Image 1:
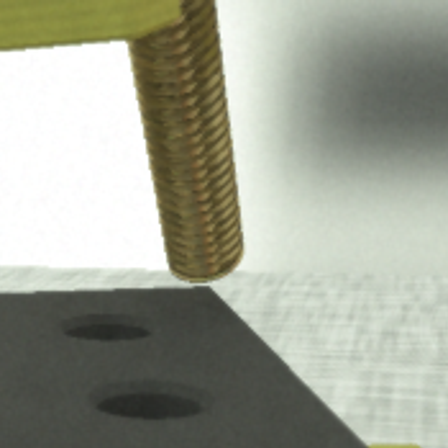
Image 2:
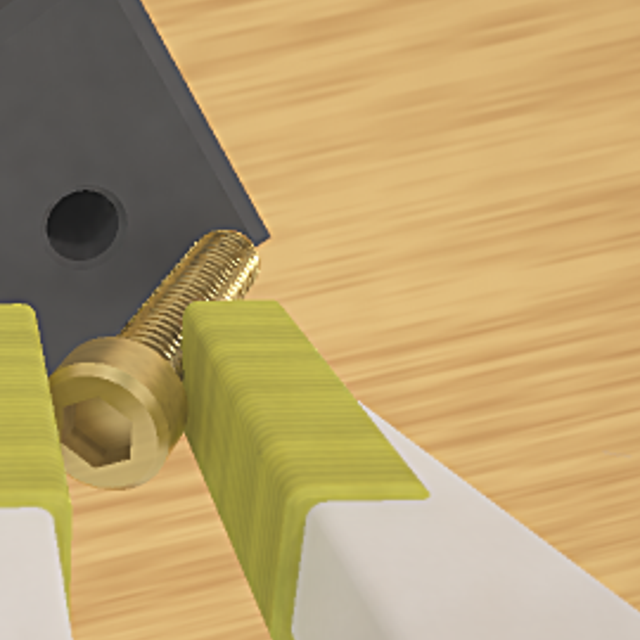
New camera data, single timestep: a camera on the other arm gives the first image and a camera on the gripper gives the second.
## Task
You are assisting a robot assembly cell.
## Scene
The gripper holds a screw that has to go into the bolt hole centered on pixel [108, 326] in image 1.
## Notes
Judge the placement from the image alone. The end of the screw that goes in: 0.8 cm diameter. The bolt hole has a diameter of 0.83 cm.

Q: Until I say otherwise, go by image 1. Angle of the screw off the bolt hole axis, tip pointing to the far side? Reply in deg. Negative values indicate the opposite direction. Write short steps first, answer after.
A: If it were straight, the screw would be seen about 79° from end-on
It's seen about 48° from end-on
Its tail end leans 79 - 48 = 31° to the near side, so its tip points to the far side
Answer: 31
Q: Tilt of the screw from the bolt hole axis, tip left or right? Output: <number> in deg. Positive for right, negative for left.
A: 11
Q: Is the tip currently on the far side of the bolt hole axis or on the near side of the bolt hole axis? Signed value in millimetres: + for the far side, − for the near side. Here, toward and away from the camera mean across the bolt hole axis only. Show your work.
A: Image 1: tip at [205, 256], bolt hole at [108, 326]
Image 2: tip at [225, 261], bolt hole at [84, 228]
Let g be the gap along the axis, d the offset away from image 1's camera, and s the offset to the right in image 1
s ≈ 9.0 mm
In image 1 it looks 6.9 mm out along the axis: 0.97 g + 0.25 d - 0.01 s = 6.9
In image 2 it looks 11.5 mm across the axis (right is positive): 0.99 d - 0.17 s = 11.5
Solving: g = 3.8 mm, d = 13.2 mm
Answer: 13.2
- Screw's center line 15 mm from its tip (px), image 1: [187, 132]
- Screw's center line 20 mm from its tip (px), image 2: [171, 333]
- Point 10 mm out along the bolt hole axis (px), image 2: [103, 260]
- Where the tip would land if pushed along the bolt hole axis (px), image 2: [215, 249]
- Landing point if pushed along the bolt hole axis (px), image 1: [202, 295]
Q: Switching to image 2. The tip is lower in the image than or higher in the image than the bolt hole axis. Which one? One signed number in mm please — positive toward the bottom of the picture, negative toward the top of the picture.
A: 3.2
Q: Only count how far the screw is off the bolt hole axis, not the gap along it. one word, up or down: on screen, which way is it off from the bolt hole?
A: down
